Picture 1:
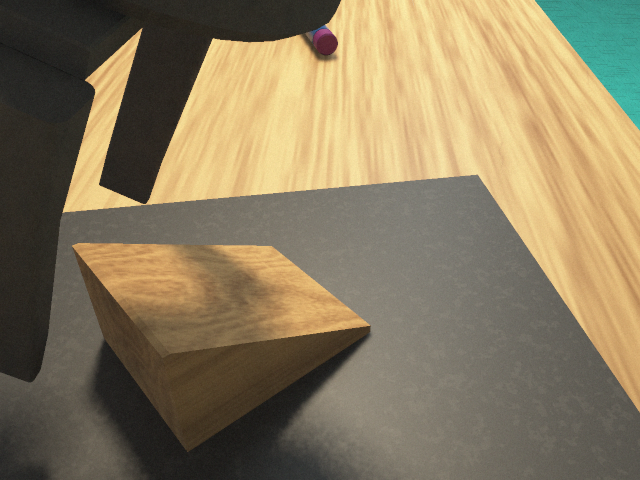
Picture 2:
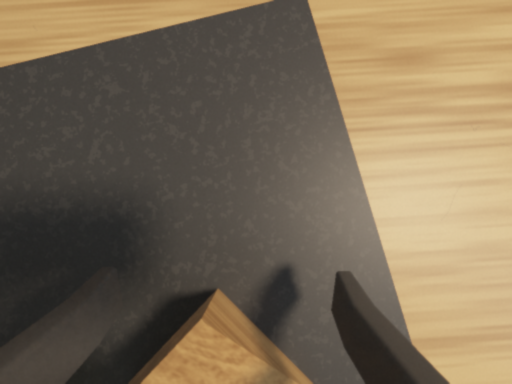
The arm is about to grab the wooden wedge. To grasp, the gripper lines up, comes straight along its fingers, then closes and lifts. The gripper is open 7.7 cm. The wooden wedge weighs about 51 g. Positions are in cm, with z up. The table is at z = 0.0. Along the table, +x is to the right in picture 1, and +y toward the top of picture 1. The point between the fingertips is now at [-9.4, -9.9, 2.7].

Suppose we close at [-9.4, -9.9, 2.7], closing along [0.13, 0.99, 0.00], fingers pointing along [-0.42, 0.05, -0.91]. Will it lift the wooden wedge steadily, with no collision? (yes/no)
no
